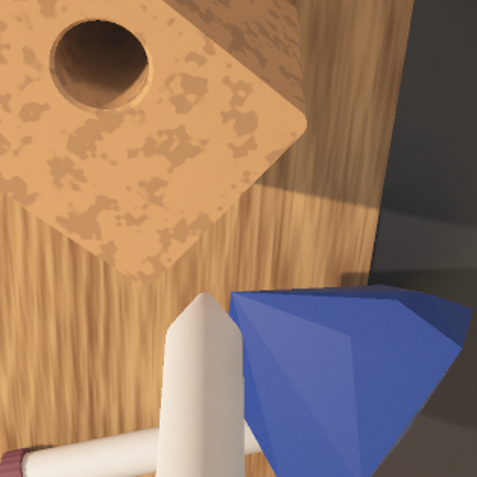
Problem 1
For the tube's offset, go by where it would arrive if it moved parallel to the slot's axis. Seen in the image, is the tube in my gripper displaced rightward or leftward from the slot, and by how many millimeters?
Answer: Rightward, 19.2 mm

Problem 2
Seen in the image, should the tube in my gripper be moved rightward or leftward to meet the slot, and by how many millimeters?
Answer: Leftward, 19.2 mm

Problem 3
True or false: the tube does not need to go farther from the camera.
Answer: True
